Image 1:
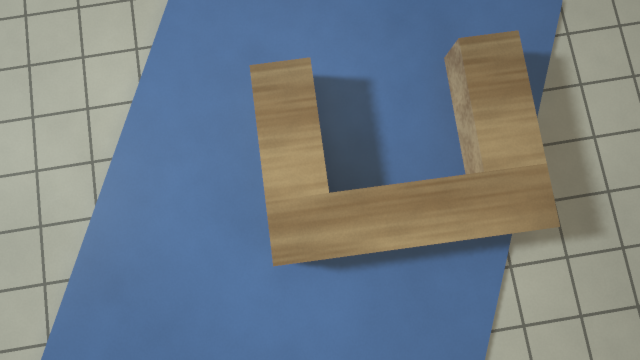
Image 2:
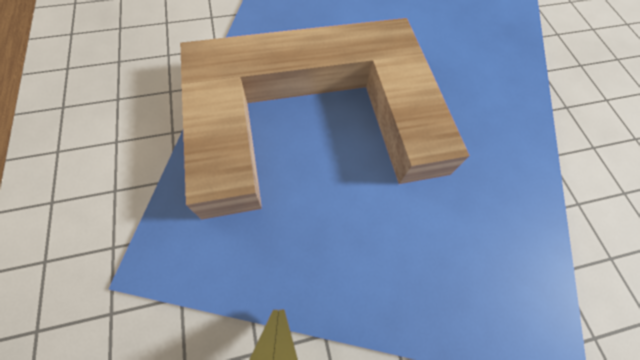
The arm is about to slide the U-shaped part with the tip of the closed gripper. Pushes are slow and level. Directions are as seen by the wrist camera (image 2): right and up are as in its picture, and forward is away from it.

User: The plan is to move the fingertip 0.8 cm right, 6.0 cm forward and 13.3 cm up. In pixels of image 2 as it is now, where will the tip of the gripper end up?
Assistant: (306, 45)

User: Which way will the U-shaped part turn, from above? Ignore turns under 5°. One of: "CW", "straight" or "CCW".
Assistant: CW

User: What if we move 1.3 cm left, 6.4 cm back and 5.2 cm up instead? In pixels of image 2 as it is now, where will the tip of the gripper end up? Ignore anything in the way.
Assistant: (167, 190)

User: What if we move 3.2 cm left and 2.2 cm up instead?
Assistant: (199, 259)

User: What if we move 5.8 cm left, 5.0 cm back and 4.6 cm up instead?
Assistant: (5, 213)

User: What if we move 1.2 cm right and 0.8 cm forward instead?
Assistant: (311, 307)
